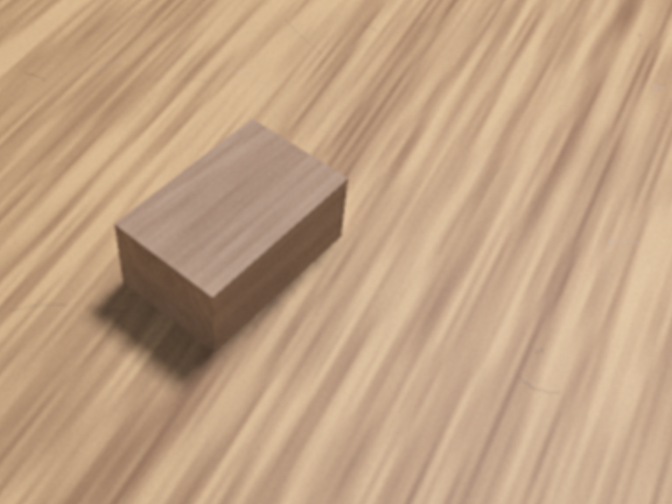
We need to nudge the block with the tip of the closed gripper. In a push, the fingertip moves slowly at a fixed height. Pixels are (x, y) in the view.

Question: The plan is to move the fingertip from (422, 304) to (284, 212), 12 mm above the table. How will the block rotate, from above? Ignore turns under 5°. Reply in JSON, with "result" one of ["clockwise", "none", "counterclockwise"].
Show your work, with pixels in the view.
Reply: In the view, it goes mostly left.
The center of mass is at (234, 230). Projected to the push's height, it's at (234, 224).
The push's line passes above the center of mass.
Pushing left, above the center of mass, turns it counterclockwise.
Answer: {"result": "counterclockwise"}
